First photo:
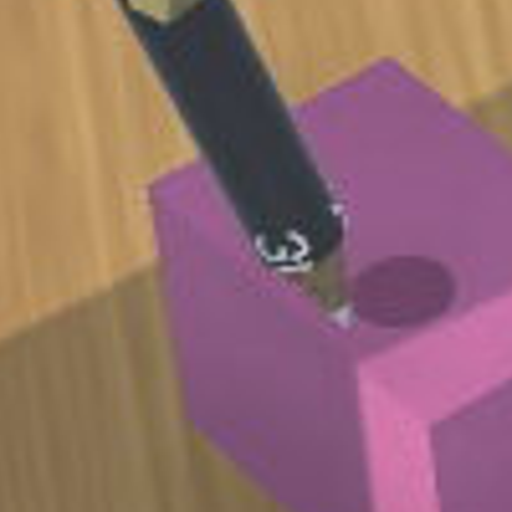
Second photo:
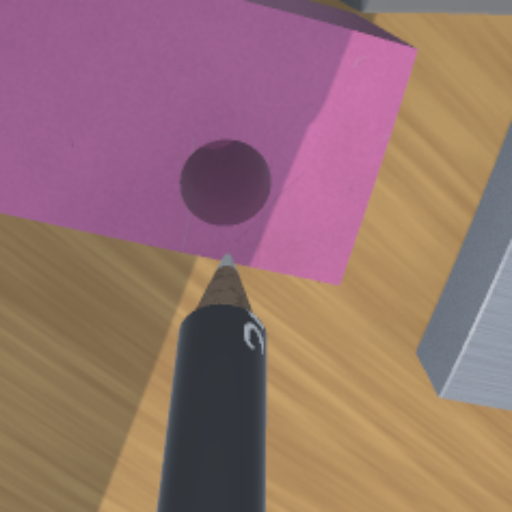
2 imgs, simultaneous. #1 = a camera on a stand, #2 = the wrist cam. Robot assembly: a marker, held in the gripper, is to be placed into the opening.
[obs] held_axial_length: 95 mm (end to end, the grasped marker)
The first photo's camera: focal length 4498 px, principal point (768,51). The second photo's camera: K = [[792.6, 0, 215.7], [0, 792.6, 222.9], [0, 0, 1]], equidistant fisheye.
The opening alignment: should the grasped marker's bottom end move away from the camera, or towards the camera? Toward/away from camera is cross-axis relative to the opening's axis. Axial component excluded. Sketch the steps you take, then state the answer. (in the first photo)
The first photo: leading end at (347,322), opening at (402,291)
The second photo: leading end at (227,256), opening at (225,183)
Let g be the gap along the axis, d the offset away from the first photo's camera, and s the offset to the right in the first photo
s ≈ -8.1 mm
In the first photo it looks -3.2 mm out along the axis: 0.75 g + 0.66 d + 0.01 s = -3.2
In the second photo it looks 11.9 mm out along the axis: 0.34 g - 0.78 d - 0.52 s = 11.9
Solving: g = 3.3 mm, d = -8.4 mm
Answer: Away
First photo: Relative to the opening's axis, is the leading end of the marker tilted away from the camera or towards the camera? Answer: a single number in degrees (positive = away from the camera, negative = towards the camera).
6
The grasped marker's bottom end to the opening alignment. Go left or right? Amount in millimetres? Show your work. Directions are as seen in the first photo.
Leading end at (347,322), opening at (402,291)
Gap along the axis ≈ 3.2 mm
Pushed straight in, it lands at (349,339)
Its miss has a component of 59.1 px left
Scale that way ≈ 7.33 px/mm
Offset = 59.1 / 7.33 = 8.1 mm
Answer: Right, 8.1 mm
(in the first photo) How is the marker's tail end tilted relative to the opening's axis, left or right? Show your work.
Leading end at (347,322)
50 mm back along its center line: (217,80)
If it were straight, that would be at (306,34)
The difference has a component of 94.5 px left
At about 7.84 px/mm, that's 94.5 / 7.84 = 12.1 mm
Its tail end leans asin(12.1 / 50) = 14° that way, so its leading end points right
Answer: Left
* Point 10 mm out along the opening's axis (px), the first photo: (395,236)
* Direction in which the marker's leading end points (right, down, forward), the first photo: [0.27, 0.66, 0.70]
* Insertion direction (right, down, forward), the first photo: [0.05, 0.78, 0.63]
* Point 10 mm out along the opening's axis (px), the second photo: (230,205)
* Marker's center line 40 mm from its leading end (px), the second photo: (215,451)
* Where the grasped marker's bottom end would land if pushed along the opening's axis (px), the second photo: (226,249)
